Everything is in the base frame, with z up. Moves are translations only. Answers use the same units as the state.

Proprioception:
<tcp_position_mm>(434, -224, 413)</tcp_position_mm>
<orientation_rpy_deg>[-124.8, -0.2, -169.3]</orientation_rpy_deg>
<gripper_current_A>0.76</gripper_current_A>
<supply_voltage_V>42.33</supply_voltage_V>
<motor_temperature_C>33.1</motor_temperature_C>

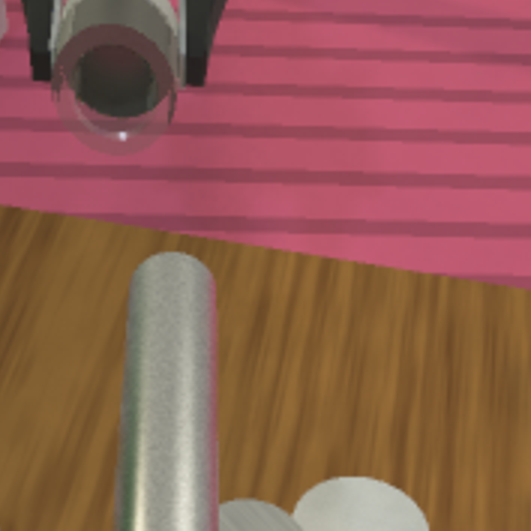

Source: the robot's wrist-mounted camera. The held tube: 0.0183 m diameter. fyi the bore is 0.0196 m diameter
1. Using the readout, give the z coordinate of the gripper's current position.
413 mm
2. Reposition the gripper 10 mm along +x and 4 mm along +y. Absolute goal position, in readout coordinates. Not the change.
(444, -220, 413)
